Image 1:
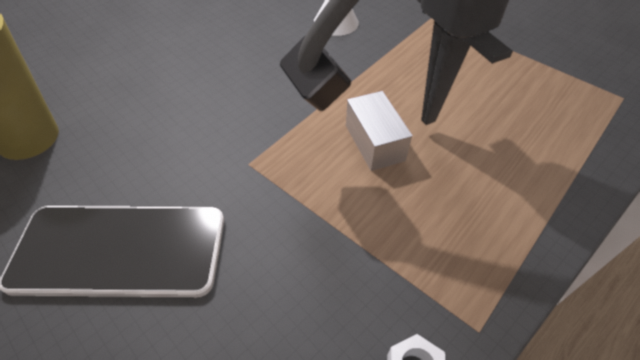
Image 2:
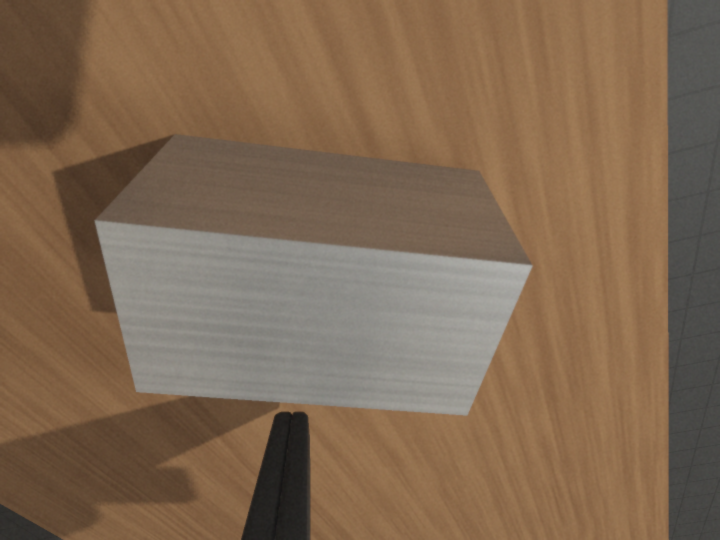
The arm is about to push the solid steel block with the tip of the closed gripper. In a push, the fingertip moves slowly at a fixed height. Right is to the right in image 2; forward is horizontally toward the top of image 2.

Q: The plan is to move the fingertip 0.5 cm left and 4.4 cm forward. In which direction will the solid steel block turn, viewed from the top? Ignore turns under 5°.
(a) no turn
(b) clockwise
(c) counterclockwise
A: b
